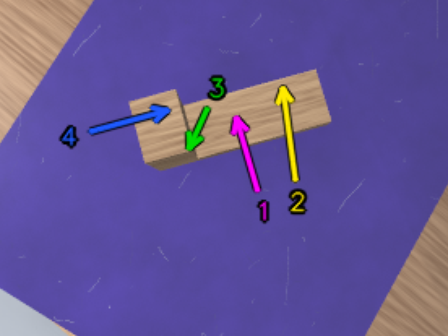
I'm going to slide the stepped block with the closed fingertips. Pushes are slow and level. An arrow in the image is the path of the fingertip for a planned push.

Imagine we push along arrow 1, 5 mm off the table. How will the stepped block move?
It slides, and turns counterclockwise by about 35° (seen from above).
